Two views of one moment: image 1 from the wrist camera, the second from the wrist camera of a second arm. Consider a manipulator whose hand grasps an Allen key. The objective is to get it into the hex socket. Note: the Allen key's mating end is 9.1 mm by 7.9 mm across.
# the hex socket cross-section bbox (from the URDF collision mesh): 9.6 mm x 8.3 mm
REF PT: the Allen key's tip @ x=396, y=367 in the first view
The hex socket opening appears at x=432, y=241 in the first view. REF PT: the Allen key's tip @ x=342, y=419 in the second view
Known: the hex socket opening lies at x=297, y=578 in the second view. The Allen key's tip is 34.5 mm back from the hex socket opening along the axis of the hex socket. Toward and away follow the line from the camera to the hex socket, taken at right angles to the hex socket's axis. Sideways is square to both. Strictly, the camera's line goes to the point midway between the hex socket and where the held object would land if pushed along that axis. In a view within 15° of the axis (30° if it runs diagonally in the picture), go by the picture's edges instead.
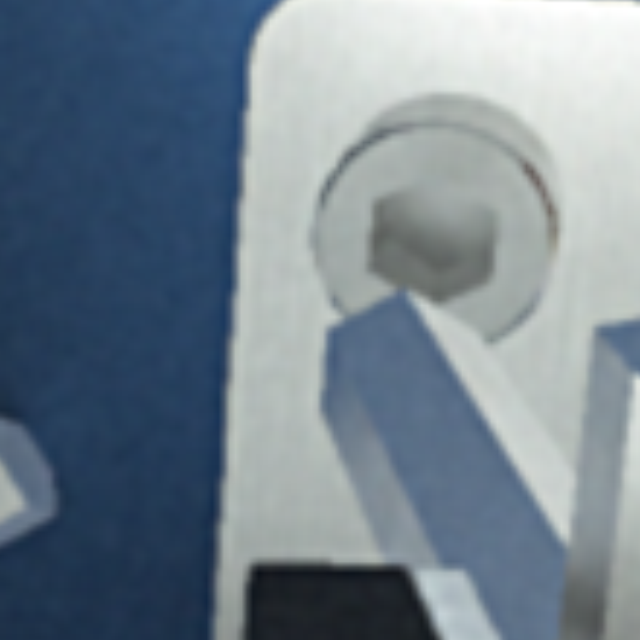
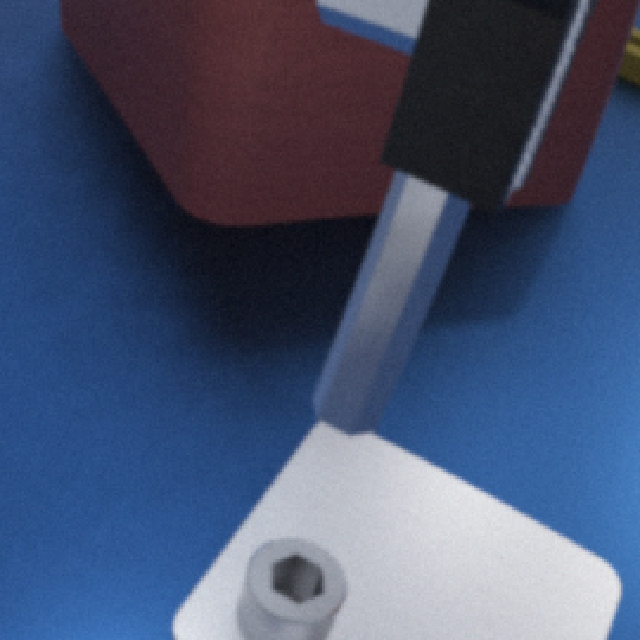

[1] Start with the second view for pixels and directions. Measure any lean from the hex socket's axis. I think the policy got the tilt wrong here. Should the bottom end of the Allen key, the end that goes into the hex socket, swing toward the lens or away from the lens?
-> away
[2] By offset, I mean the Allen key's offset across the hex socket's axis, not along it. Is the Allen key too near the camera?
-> No
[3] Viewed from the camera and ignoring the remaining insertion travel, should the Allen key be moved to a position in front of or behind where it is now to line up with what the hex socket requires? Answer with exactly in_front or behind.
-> in_front
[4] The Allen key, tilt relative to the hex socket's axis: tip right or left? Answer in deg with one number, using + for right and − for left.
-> -5
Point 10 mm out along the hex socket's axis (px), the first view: x=419, y=277
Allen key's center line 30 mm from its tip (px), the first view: x=528, y=610
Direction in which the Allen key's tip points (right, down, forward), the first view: [-0.01, -0.31, 0.95]
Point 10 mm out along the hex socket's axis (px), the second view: x=310, y=541
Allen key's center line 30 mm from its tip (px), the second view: x=426, y=204
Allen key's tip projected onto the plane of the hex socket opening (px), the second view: x=293, y=570
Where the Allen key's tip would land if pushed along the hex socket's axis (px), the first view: x=447, y=225
